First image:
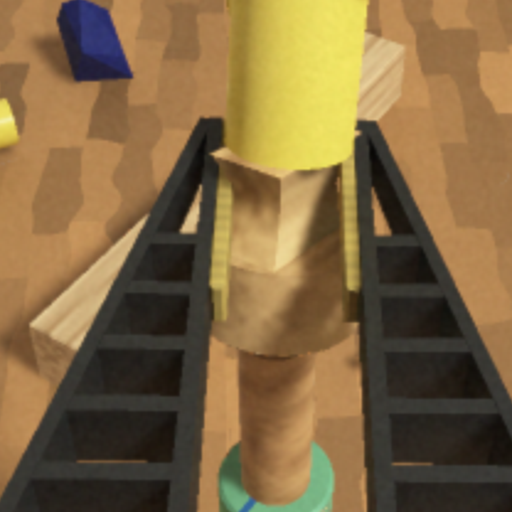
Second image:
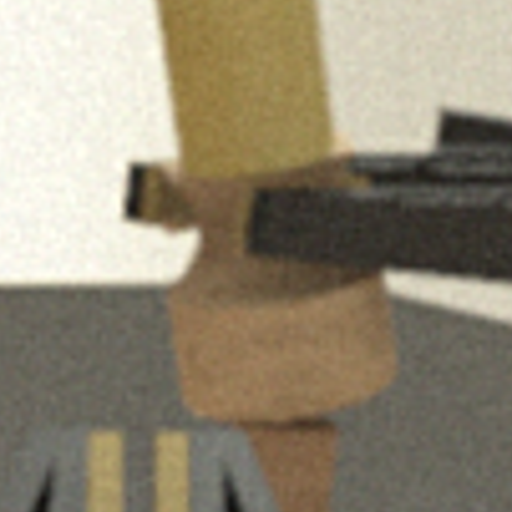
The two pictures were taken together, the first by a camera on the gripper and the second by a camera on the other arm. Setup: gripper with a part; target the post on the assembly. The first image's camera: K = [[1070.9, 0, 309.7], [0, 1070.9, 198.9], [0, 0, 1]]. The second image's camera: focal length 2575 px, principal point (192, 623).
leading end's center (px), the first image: (276, 310)
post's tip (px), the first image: (276, 329)
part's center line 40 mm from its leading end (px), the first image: (298, 15)
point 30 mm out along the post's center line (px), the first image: (277, 158)
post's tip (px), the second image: (287, 420)
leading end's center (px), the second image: (290, 385)
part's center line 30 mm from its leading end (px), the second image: (249, 95)
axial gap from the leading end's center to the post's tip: 3.6 mm
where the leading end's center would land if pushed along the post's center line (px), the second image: (286, 420)
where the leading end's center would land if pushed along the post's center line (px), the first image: (276, 328)
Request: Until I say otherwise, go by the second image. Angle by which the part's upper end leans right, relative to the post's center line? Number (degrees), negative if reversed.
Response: -14
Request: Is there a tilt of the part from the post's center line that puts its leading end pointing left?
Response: no
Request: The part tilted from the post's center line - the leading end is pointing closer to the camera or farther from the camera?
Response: farther
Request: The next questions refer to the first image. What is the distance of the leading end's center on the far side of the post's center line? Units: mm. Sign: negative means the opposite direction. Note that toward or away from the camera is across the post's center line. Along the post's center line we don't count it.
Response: 0.2
